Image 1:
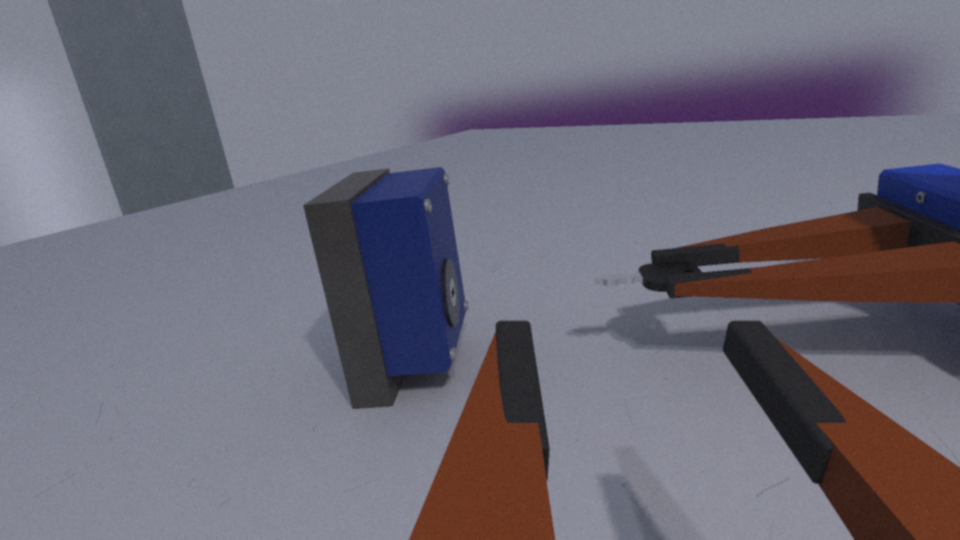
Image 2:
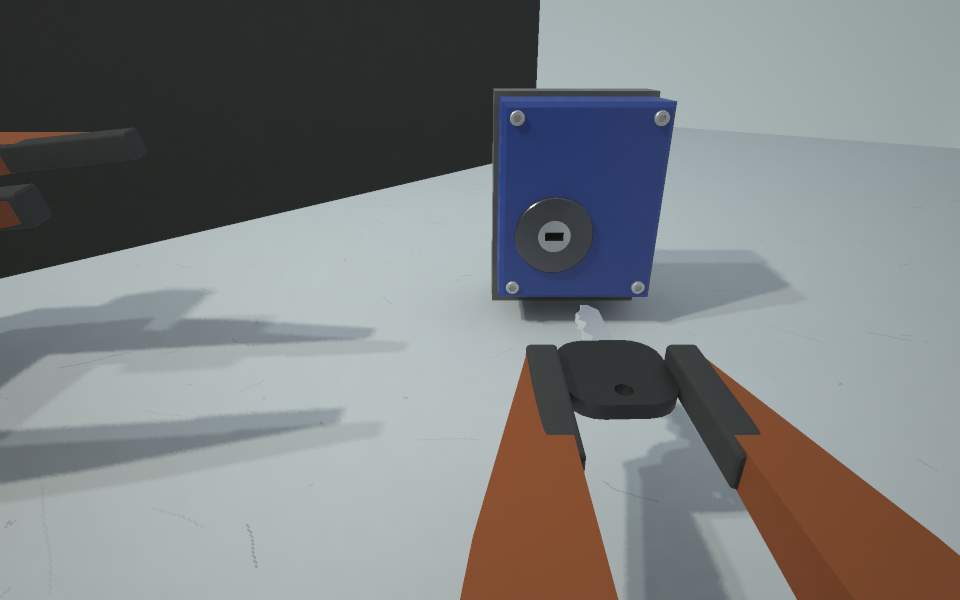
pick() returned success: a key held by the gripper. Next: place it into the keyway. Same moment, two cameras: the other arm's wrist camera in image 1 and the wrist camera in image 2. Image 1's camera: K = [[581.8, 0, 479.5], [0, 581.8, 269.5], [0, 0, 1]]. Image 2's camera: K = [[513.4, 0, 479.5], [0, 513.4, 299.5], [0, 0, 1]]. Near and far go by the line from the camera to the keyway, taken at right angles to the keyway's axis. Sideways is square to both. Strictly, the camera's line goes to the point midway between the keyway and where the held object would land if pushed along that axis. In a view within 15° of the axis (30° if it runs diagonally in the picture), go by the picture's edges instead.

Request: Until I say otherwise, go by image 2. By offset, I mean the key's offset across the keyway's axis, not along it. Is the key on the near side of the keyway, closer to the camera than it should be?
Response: No

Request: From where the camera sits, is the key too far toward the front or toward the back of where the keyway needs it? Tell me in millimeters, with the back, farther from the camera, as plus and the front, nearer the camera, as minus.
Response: +0.8 mm

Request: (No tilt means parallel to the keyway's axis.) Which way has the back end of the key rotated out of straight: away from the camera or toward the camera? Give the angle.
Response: Away from the camera, 3°
